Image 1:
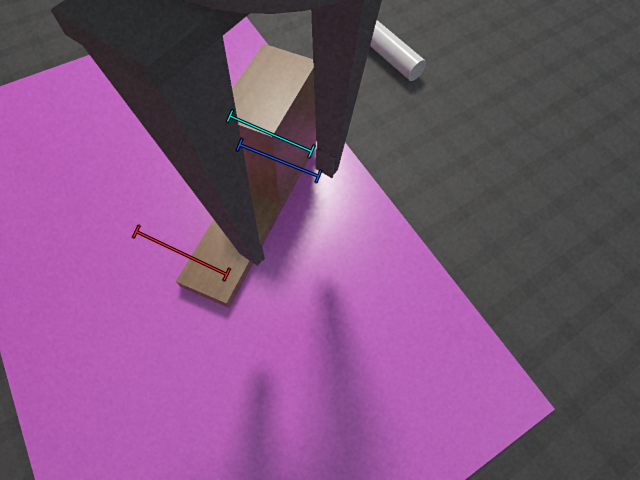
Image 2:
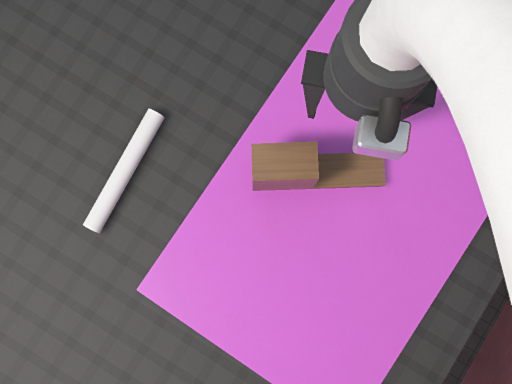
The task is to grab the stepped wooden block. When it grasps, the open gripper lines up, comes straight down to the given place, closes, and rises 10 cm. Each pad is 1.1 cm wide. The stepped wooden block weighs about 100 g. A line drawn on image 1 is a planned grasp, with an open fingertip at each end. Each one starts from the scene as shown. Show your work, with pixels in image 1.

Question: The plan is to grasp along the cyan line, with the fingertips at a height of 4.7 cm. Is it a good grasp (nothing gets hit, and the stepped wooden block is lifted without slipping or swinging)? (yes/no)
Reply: Open fingertips: [229, 116] and [311, 151]
Way in: clear.
The fingers overlap it by 2.8 cm from their tips.
Width at the pads: 3.3 cm
Once gripped, the pads press on it head-on.
Weight: about 100 g
Center of mass: [267, 148], 0.2 cm horizontally from the middle of where it's gripped
The pads can hold that.
Answer: yes

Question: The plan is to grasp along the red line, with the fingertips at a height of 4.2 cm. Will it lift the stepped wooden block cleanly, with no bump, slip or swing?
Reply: Open fingertips: [136, 231] and [226, 274]
Way in: clear.
Between the pads: nothing. They close 3.2 cm short of it.
Answer: No.
